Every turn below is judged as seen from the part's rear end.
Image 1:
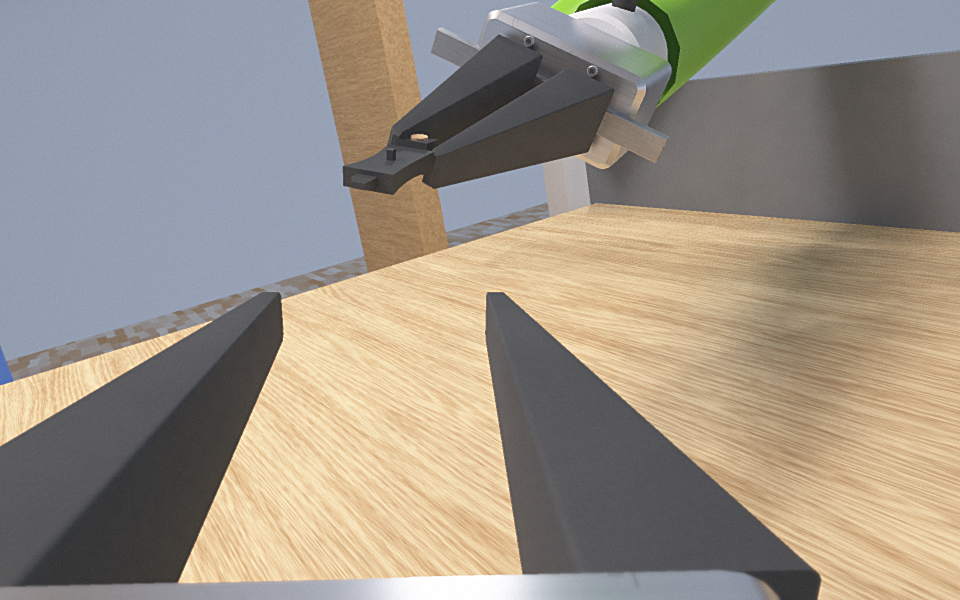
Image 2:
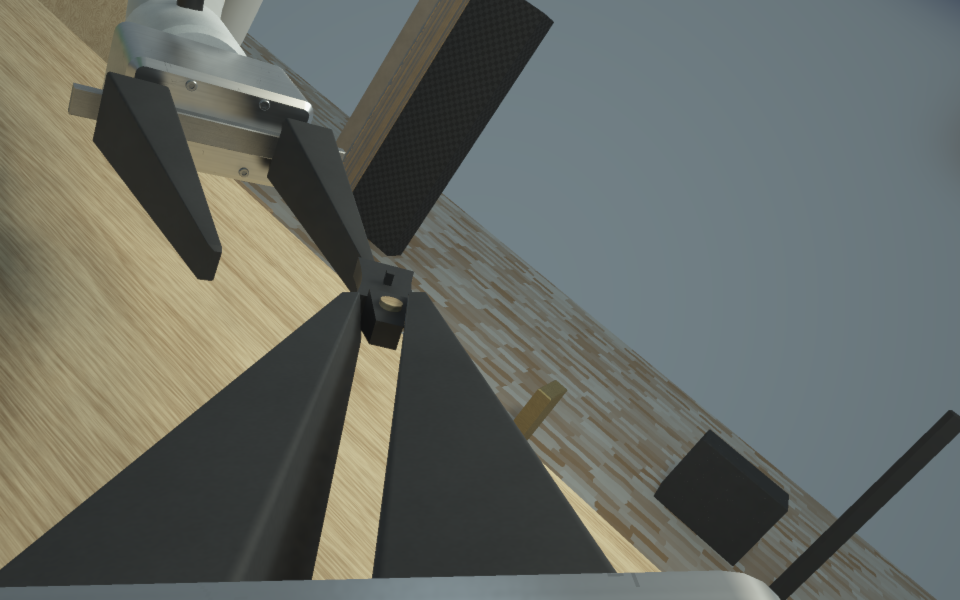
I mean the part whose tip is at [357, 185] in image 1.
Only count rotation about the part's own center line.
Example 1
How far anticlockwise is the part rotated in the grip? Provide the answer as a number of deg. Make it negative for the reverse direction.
-16.7
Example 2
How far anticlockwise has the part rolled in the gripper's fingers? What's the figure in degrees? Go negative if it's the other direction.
-16.7
